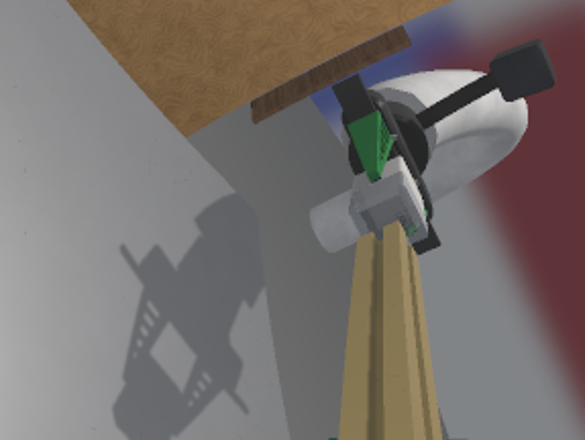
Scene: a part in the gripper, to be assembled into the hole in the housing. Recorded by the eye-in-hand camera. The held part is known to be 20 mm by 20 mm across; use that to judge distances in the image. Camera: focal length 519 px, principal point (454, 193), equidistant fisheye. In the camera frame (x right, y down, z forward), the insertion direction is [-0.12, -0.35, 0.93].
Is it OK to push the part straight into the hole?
Yes. It's lined up and straight, so guide it straight in.

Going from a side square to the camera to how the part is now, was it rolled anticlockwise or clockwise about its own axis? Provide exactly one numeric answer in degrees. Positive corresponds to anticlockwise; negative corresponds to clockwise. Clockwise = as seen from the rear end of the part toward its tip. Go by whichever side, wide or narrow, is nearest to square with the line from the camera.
25
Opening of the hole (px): (388, 222)
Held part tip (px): (387, 247)
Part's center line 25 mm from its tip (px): (388, 275)
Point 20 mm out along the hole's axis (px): (388, 240)
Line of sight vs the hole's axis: 23 degrees

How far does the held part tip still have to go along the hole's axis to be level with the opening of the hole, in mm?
Can't tell exactly from this far: probably 21 to 48 mm. A closer look would help.
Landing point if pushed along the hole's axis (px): (387, 223)
